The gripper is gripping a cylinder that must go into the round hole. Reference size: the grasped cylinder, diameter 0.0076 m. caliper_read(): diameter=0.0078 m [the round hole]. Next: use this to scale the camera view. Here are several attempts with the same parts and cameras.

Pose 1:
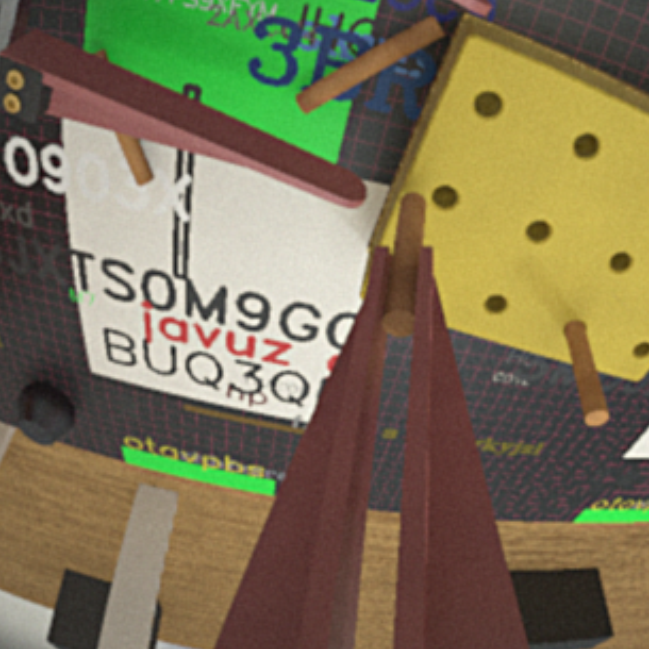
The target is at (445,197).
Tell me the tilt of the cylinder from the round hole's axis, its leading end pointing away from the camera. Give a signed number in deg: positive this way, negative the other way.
0
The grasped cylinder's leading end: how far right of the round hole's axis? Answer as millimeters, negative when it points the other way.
-9
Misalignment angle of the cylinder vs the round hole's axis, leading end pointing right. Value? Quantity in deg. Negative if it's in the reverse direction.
0

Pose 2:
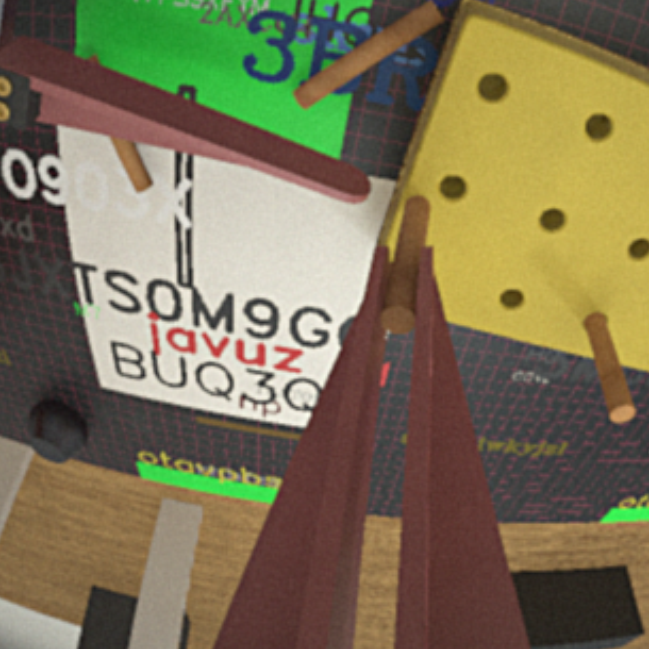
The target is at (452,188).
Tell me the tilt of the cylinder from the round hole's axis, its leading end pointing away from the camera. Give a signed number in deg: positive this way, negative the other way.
+2
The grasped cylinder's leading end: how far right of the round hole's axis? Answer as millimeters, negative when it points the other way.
-10
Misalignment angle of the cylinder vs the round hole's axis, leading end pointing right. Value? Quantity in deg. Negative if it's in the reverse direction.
+2

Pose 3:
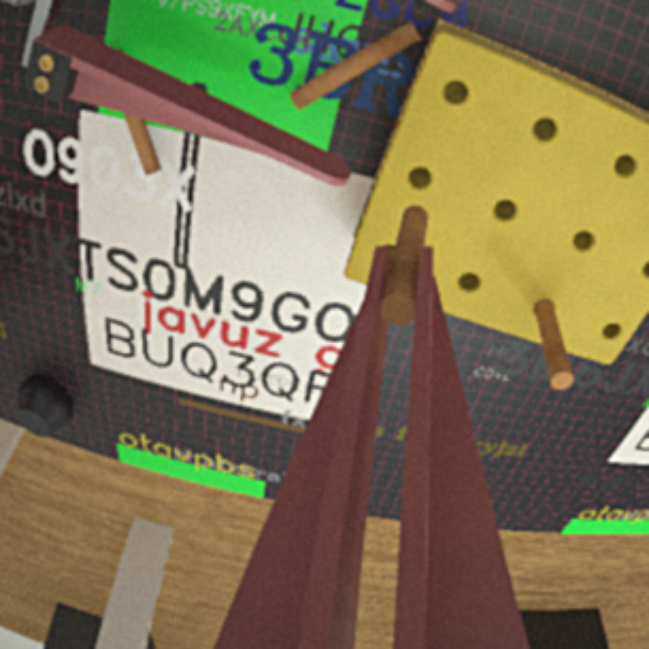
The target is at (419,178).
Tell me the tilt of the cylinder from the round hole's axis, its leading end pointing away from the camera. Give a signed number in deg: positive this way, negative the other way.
+4
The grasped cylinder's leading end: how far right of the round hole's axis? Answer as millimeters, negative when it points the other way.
0
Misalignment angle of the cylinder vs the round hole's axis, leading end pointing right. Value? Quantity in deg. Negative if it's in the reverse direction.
+1

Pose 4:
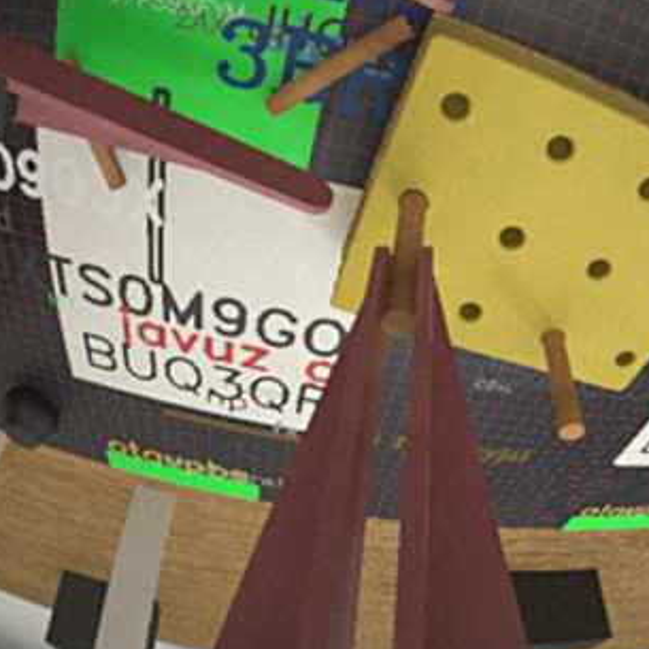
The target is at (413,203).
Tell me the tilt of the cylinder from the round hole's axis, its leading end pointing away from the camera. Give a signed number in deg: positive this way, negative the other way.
0
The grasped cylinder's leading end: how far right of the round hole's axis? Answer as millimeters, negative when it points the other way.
0
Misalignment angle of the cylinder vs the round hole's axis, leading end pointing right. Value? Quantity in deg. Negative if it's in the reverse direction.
0

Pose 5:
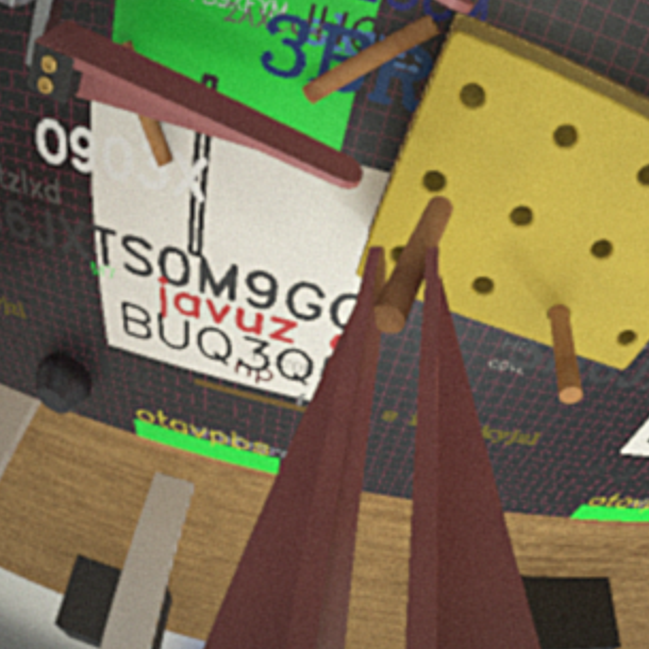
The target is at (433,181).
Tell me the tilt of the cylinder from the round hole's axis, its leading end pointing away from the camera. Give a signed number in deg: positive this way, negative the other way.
0
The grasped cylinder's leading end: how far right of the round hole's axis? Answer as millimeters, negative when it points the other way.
+3
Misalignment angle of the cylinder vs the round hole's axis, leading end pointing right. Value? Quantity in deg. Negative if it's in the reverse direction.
+8

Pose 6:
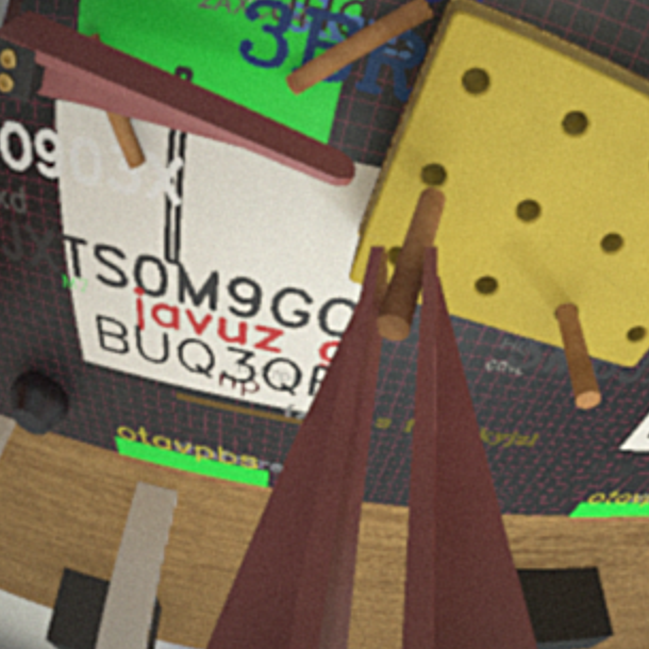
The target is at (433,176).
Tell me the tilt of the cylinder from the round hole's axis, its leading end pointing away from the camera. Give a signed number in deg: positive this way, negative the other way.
-4
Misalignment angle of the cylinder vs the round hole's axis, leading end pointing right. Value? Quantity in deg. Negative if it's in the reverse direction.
+8

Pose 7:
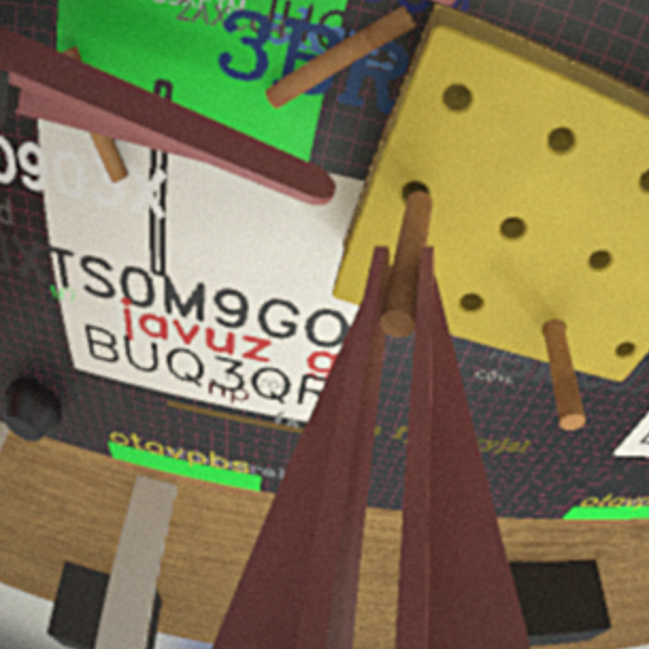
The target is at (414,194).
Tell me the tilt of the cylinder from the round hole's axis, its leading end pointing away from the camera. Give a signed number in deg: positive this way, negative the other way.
0
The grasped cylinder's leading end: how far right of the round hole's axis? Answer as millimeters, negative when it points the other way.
+2
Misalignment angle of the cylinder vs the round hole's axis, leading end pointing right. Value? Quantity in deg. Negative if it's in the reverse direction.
+3

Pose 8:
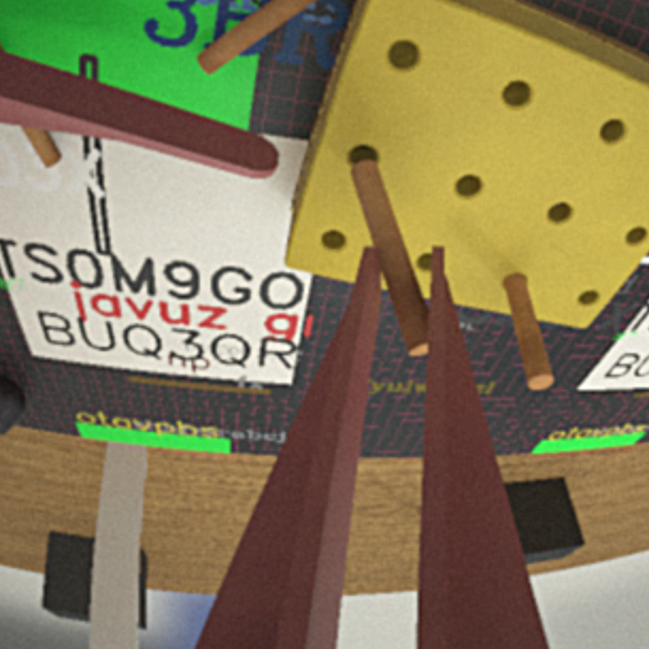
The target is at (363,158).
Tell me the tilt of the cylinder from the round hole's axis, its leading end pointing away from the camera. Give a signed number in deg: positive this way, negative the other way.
-19
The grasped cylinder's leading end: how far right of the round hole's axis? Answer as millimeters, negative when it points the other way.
0
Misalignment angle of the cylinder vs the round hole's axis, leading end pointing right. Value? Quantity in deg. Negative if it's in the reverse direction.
-16
